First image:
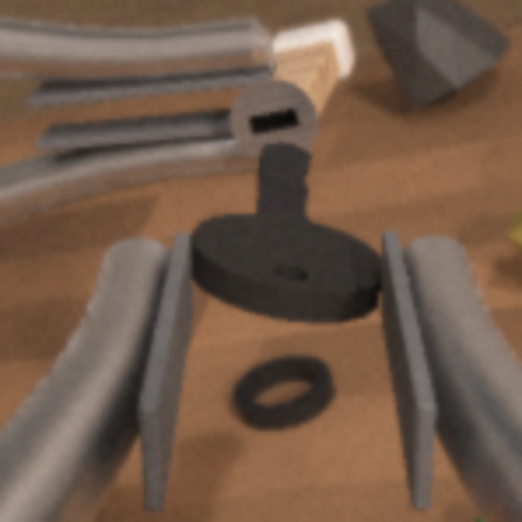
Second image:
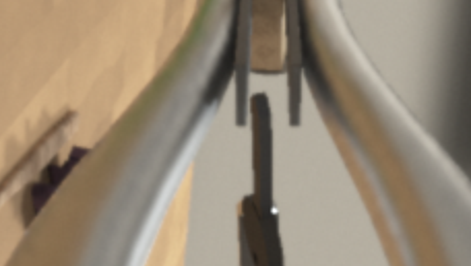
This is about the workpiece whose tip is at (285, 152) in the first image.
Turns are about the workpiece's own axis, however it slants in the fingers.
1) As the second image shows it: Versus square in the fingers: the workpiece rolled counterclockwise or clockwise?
Counterclockwise

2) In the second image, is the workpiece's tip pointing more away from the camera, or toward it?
Toward
